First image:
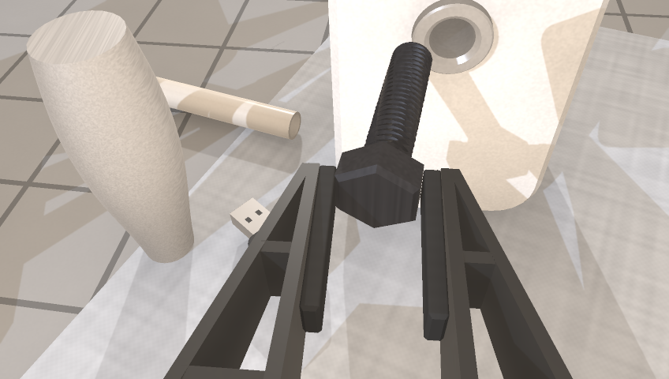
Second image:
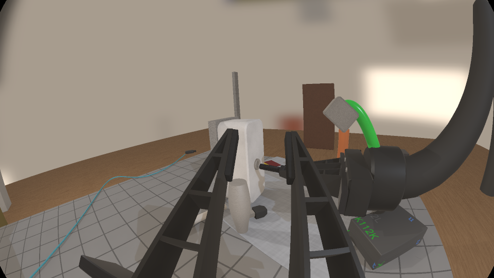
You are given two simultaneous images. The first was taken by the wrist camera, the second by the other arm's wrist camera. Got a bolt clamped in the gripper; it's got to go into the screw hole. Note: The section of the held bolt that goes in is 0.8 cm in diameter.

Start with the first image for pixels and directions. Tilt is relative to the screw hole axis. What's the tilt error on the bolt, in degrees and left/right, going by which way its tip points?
9° right
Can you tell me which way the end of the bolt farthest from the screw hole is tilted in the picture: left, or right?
Left
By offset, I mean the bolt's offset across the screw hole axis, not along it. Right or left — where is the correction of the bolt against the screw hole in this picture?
Right
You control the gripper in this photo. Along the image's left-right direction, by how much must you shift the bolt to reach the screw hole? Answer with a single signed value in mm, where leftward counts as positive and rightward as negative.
-8 mm
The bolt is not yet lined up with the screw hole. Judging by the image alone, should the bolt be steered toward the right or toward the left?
Toward the right
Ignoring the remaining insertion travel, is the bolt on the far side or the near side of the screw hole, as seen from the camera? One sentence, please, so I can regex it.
It is on the near side.
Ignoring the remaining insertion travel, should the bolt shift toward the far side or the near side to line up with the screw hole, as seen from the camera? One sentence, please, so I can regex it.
It should shift toward the far side.
